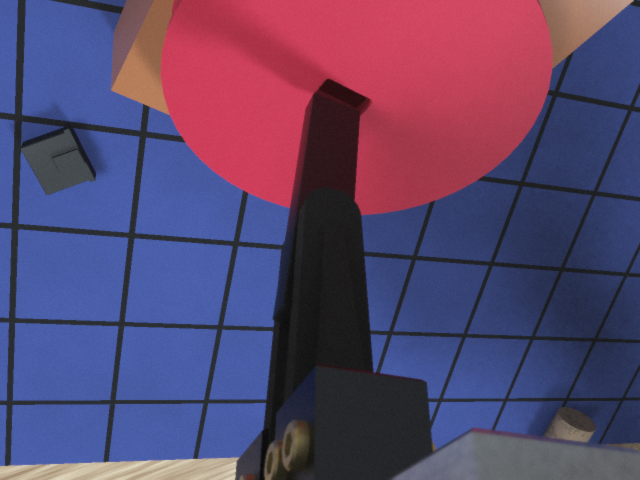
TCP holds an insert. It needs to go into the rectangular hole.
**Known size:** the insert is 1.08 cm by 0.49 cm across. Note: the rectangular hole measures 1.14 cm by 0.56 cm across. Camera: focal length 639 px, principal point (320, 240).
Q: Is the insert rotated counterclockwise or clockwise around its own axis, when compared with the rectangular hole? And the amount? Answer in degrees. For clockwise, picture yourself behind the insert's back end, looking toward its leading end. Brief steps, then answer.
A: Across its leading end, its midline runs from (309, 100) to (355, 119)
Matched to the rectangular hole, that would run from (311, 97) to (353, 121)
So it's rolled about 8° counterclockwise
=> 8° counterclockwise
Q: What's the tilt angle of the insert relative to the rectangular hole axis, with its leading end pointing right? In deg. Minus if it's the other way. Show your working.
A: Leading end at (332, 109)
20 mm back along its center line: (325, 174)
If it were straight, that would be at (332, 182)
The difference has a component of 6.7 px left
At about 5.19 px/mm, that's 6.7 / 5.19 = 1.3 mm
Its back end leans asin(1.3 / 20) = 4° that way, so its leading end points right
=> 4
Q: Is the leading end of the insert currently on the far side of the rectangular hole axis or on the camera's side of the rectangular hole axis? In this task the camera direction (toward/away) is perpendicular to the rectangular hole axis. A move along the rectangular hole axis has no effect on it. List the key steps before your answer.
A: Leading end at (332, 109), rectangular hole at (342, 98)
Gap along the axis ≈ 4.6 mm
Pushed straight in, it lands at (332, 94)
Its miss has a component of 4.1 px towards the camera
Scale that way ≈ 3.48 px/mm
Offset = 4.1 / 3.48 = 1.2 mm
=> camera's side
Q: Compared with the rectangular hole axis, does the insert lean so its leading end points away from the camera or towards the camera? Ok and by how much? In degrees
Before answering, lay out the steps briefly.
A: If it were straight, the insert would be seen about 44° from end-on
It's seen about 37° from end-on
Its back end leans 44 - 37 = 7° towards the camera, so its leading end points away from the camera
=> 7° away
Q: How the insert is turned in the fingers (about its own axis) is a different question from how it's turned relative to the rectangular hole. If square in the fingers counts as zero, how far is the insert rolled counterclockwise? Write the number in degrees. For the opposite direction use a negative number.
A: -5
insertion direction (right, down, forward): [0.01, -0.82, 0.57]
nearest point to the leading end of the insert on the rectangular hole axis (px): (343, 113)
